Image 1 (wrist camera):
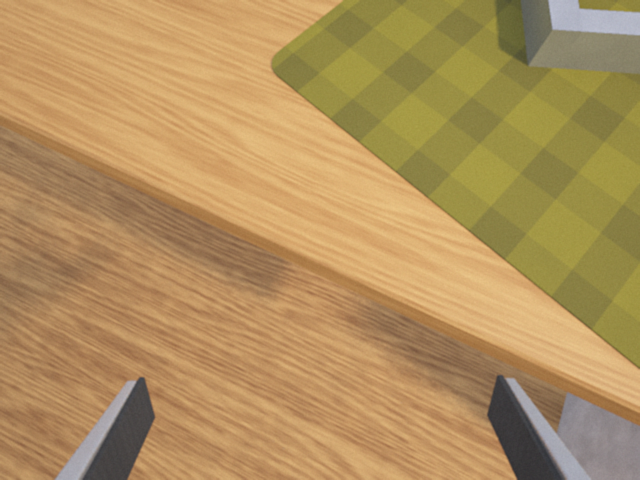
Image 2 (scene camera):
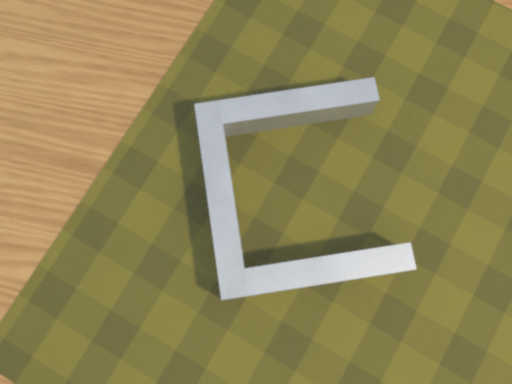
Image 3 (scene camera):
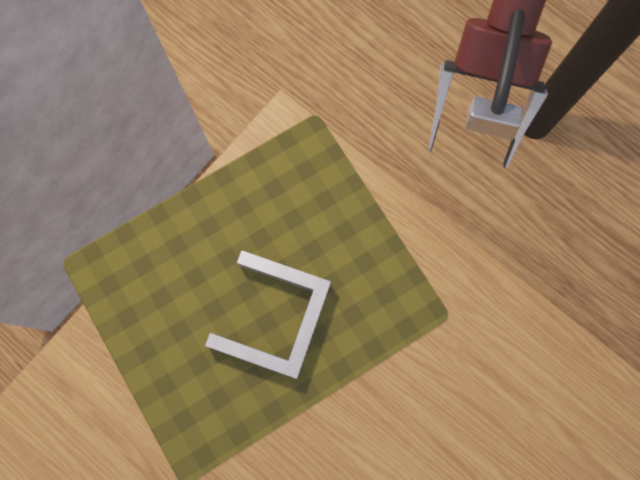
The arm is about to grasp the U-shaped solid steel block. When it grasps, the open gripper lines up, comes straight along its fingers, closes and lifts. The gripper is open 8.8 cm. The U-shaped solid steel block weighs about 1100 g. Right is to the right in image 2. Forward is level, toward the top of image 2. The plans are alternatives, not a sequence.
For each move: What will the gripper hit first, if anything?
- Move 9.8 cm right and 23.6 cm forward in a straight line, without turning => Nothing
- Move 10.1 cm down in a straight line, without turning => The table
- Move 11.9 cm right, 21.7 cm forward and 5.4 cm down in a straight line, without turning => The U-shaped solid steel block
